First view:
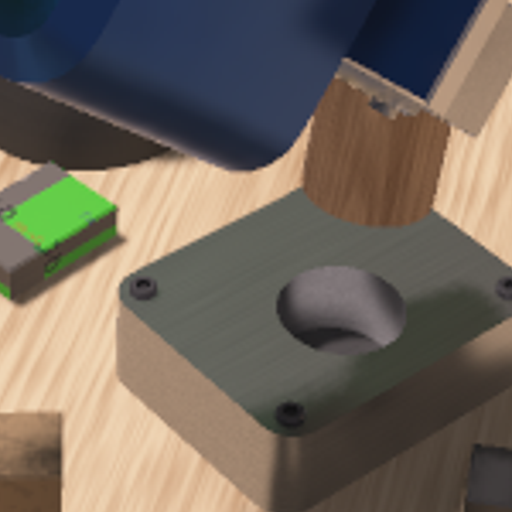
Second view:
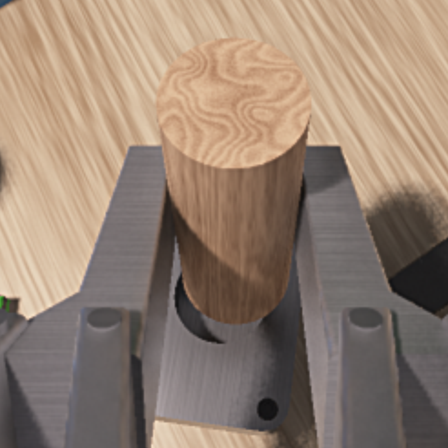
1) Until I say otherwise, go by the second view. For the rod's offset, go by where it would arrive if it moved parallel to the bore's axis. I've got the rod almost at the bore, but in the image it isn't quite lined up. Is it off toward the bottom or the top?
bottom
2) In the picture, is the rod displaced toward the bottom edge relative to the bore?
Yes
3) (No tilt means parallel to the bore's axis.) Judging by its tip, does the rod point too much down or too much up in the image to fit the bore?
down
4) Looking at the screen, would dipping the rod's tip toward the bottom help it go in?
No
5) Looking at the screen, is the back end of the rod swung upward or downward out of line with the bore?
upward
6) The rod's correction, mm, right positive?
-4 mm
